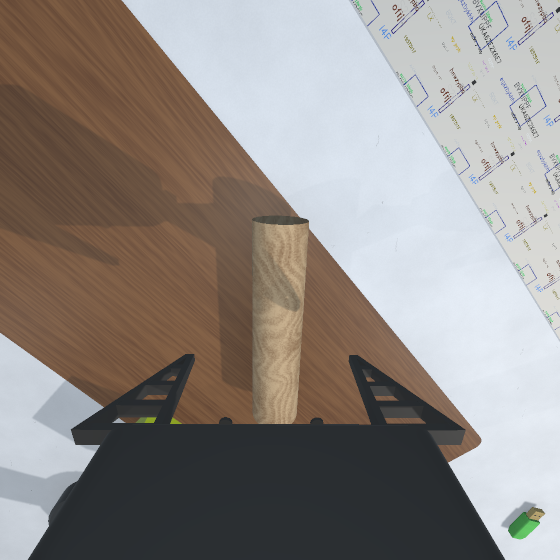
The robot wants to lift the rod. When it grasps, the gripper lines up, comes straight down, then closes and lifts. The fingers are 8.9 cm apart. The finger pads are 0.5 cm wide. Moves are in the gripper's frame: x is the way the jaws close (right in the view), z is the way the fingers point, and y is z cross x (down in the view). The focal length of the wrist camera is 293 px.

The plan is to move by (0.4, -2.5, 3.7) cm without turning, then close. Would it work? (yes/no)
yes
